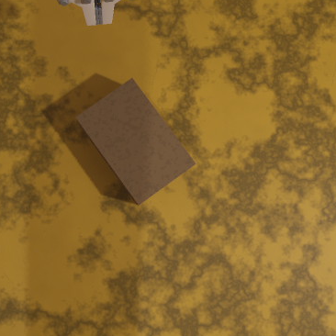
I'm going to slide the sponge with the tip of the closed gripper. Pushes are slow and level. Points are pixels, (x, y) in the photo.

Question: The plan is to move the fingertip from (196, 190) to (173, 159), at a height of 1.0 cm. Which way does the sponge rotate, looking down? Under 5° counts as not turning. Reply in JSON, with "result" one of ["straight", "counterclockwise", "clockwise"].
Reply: {"result": "counterclockwise"}
